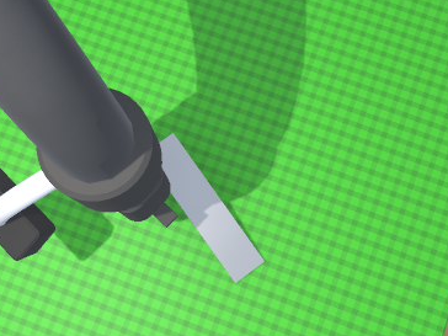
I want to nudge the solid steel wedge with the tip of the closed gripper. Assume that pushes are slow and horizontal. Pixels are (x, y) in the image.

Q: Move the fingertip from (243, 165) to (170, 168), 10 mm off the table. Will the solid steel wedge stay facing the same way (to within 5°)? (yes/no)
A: no
